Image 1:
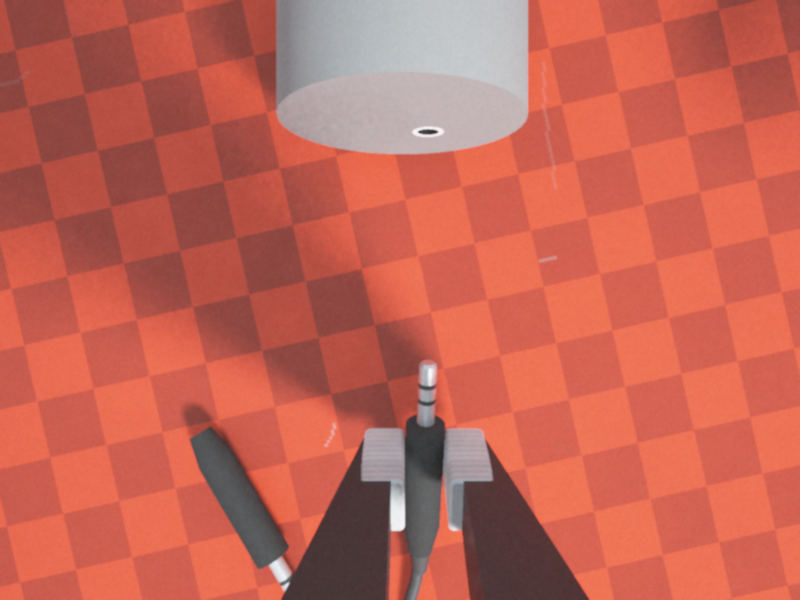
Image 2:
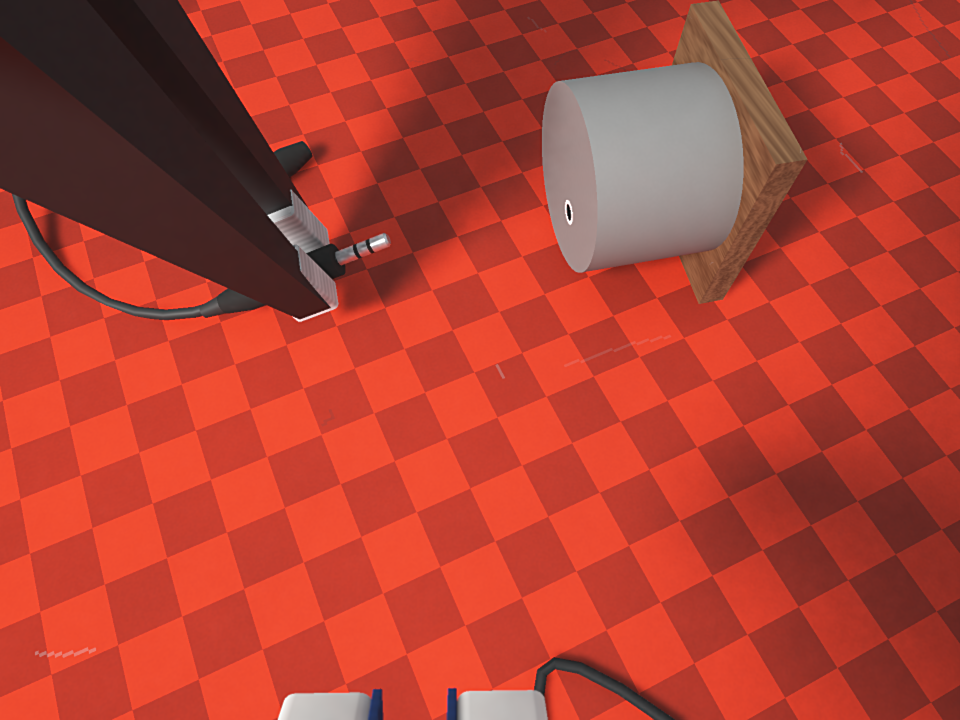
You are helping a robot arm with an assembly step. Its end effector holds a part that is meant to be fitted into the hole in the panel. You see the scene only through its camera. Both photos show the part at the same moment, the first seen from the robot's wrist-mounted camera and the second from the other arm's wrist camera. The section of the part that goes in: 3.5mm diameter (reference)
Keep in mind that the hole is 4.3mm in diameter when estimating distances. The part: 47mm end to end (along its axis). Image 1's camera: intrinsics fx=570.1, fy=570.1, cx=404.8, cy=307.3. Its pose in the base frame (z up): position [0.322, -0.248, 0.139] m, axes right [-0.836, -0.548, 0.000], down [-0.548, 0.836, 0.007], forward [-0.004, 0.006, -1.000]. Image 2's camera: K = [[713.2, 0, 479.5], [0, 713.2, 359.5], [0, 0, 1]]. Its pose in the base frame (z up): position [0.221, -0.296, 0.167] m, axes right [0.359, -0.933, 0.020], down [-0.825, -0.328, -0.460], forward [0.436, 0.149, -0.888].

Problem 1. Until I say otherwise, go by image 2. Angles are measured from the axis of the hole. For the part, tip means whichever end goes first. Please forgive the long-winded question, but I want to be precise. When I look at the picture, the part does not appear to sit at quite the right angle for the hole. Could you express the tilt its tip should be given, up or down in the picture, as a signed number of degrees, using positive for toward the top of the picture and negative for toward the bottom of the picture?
-11.6°

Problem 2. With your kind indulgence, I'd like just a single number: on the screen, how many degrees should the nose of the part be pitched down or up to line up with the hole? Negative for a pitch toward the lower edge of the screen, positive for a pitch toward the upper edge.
-11.6°

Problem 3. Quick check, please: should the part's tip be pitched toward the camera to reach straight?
No

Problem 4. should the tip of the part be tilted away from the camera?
yes

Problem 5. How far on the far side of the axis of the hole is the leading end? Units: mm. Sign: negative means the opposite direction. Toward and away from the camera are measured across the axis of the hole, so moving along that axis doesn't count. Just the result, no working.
-1
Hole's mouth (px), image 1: (428, 131)
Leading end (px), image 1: (428, 362)
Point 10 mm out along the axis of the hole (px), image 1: (428, 183)
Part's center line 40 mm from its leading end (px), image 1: (421, 525)
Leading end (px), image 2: (388, 239)
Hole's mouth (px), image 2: (568, 212)
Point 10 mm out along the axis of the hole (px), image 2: (529, 218)
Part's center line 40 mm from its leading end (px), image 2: (246, 294)
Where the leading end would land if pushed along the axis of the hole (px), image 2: (569, 210)
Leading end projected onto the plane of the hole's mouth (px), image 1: (428, 130)

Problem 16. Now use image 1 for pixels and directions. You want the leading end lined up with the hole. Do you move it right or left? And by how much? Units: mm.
0 mm
